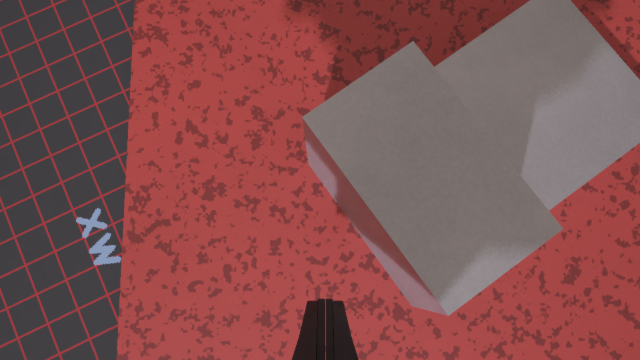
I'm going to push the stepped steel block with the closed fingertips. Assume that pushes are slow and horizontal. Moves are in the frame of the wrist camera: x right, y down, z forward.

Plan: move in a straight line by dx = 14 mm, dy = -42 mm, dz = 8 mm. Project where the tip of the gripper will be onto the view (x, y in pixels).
(376, 148)

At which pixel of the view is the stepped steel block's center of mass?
(453, 162)

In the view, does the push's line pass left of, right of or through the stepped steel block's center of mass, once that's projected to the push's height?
Left of it

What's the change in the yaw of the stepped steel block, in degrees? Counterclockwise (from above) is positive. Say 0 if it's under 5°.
-19

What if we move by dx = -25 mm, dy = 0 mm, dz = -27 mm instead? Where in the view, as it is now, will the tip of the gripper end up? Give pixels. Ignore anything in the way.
(203, 341)

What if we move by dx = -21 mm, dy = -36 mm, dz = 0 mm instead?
(242, 170)

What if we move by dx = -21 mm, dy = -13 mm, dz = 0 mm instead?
(244, 262)
